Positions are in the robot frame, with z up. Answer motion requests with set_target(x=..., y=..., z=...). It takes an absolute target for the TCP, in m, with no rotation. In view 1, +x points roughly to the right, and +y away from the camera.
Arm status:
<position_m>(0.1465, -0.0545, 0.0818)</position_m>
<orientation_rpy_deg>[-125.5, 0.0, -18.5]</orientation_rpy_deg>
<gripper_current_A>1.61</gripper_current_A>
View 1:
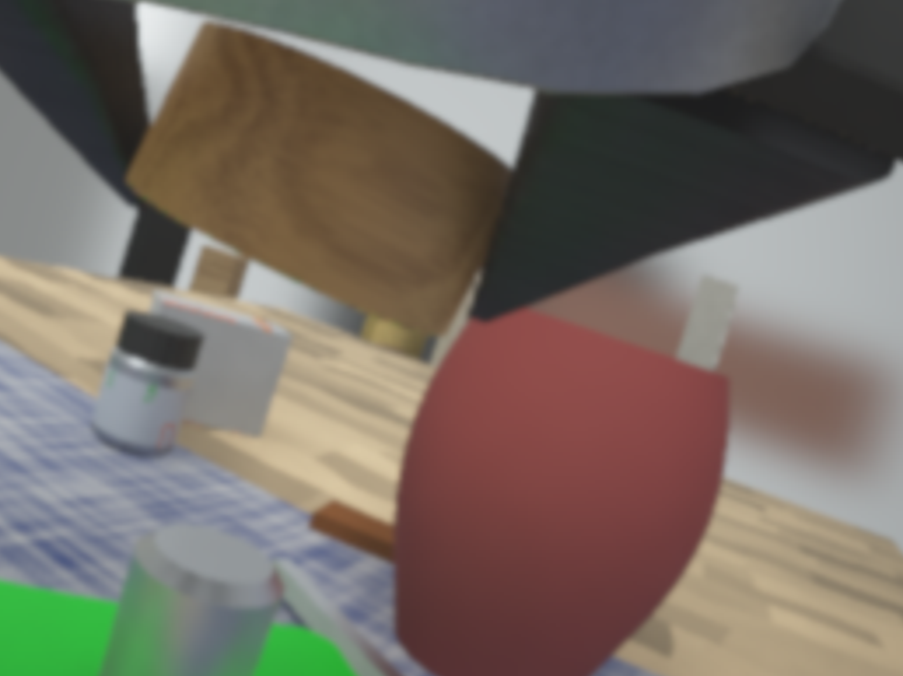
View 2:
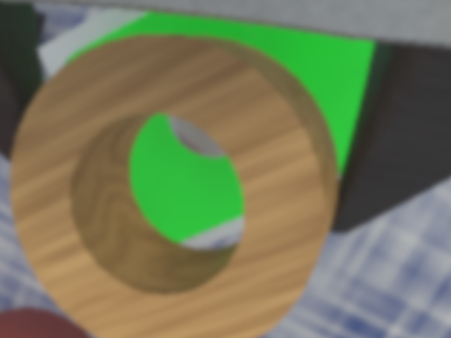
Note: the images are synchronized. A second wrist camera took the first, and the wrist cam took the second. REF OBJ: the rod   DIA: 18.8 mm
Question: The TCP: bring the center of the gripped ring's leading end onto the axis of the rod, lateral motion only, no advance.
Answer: set_target(x=0.1486, y=-0.0581, z=0.0818)

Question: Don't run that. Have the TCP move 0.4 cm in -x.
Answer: set_target(x=0.1425, y=-0.0545, z=0.0818)
